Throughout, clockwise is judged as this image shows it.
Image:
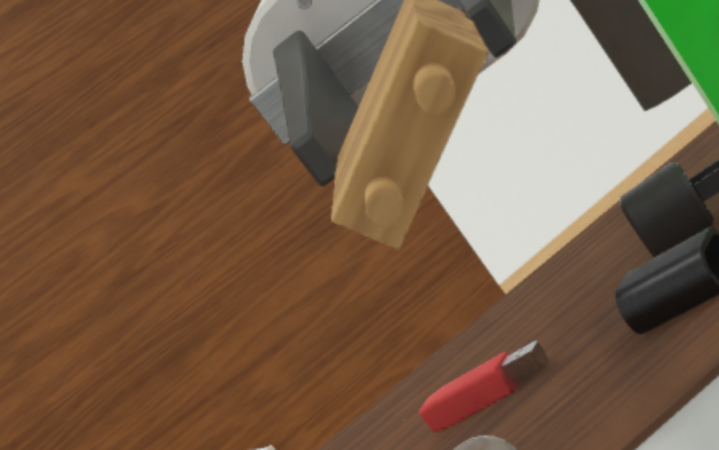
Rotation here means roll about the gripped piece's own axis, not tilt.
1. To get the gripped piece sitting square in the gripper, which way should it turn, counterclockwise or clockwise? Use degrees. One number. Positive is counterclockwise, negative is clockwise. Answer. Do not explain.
-30.1

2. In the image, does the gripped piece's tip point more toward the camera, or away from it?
toward

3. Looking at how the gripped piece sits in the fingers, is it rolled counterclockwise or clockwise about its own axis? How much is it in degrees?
counterclockwise, 30.1°
